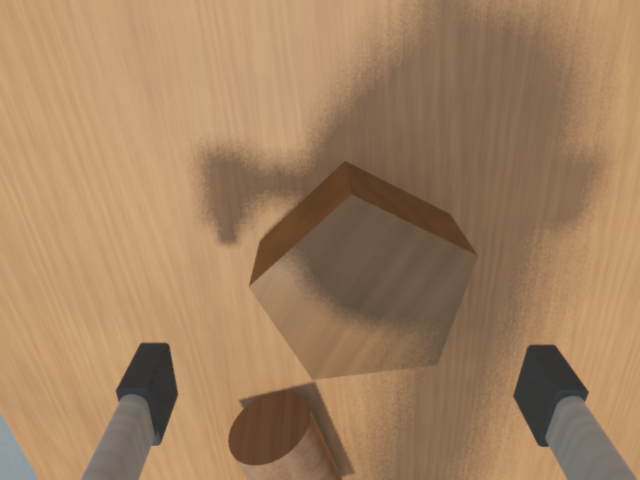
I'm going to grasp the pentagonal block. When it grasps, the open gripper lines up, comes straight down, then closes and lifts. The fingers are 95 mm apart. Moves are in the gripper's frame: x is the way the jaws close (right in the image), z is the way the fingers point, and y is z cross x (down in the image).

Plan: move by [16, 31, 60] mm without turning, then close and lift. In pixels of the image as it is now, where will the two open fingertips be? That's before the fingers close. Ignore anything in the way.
[260, 323] and [482, 325]

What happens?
It's held firmly, and lifts cleanly.

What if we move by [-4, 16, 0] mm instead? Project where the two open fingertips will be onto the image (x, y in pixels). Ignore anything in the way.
[166, 409] and [492, 411]

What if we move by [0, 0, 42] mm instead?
[207, 285] and [472, 287]
